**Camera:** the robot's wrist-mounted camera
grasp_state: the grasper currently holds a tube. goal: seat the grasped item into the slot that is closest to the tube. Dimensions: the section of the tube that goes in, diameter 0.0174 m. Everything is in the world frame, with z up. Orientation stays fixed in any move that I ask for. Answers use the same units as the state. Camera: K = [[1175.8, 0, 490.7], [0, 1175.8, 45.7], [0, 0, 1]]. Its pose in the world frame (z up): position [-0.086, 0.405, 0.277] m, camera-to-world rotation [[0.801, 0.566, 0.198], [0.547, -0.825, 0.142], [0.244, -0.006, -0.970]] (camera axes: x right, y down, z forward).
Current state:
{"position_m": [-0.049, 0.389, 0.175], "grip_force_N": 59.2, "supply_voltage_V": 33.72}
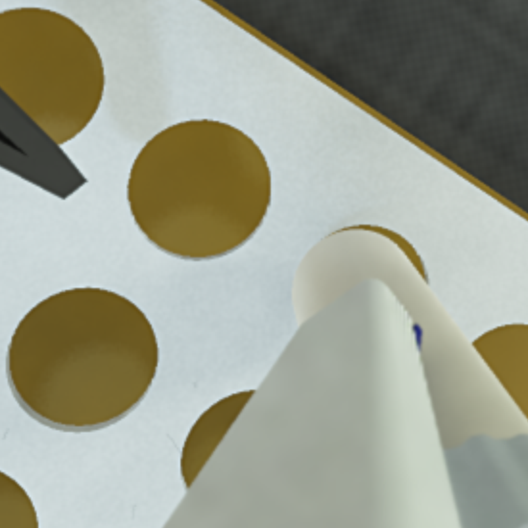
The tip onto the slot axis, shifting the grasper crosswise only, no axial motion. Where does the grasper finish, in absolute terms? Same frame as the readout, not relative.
[-0.045, 0.388, 0.175]

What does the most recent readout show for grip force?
59.2 N
